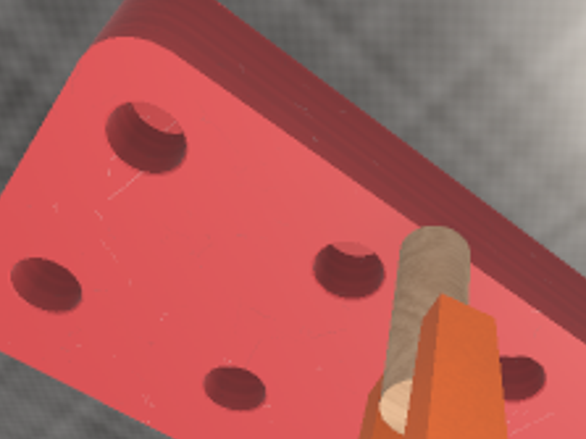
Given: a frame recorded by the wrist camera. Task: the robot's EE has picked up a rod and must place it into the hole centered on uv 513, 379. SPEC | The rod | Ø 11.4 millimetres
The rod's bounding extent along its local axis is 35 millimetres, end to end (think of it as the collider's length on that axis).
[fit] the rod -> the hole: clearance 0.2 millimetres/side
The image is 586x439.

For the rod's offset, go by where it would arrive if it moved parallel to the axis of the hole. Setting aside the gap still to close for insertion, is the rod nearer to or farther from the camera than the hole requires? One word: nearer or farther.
nearer

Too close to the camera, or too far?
Too close.

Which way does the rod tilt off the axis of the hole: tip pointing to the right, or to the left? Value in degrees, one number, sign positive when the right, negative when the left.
0

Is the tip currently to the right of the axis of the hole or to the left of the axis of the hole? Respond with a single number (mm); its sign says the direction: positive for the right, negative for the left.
-14

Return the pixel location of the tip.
x=435, y=255

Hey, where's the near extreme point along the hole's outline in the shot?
x=514, y=355

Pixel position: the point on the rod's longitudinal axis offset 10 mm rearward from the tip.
x=431, y=294

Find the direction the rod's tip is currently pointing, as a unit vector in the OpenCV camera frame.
[0.03, -0.69, 0.72]

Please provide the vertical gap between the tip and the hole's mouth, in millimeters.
1 mm

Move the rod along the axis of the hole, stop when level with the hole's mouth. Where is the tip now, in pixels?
x=435, y=250

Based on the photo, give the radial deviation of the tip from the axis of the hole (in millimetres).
32 mm
